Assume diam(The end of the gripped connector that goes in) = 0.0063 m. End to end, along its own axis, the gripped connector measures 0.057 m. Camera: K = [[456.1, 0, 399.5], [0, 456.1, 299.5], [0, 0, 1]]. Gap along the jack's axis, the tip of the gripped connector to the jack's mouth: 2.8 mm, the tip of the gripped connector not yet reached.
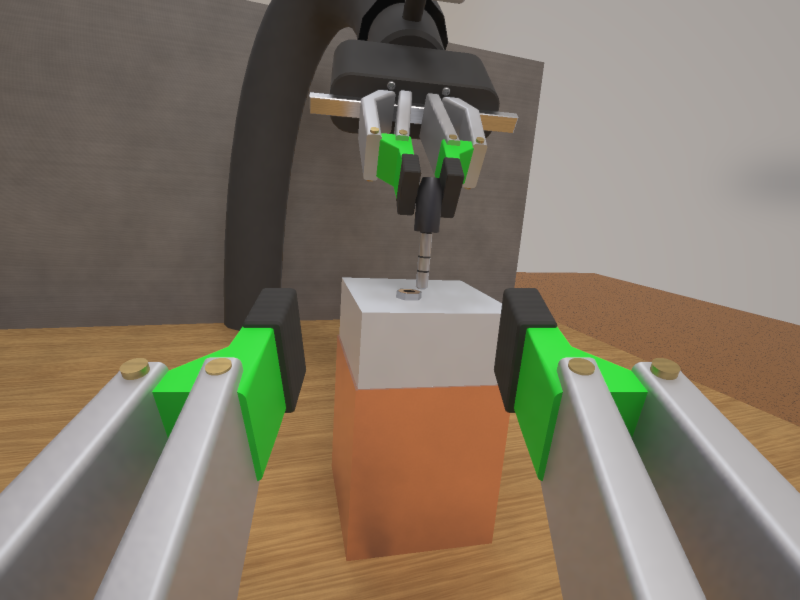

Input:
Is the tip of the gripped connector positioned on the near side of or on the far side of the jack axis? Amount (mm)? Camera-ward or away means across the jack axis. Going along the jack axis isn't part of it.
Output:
Unclear from this view: probably between 12.0 mm to the near side and 0.0 mm. A closer look or another angle would help.
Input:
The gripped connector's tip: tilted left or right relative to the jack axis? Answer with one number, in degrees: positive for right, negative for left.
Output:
0
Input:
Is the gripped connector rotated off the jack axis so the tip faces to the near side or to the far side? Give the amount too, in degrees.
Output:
0°
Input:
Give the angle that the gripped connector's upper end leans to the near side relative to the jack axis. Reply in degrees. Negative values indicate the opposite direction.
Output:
0
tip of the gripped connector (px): (421, 288)
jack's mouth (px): (409, 291)
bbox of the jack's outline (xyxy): [403, 289, 415, 292]
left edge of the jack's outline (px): (403, 290)
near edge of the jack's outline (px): (409, 292)
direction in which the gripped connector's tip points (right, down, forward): [-0.07, 0.97, 0.23]
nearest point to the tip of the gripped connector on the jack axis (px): (409, 286)
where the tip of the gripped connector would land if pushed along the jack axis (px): (421, 293)
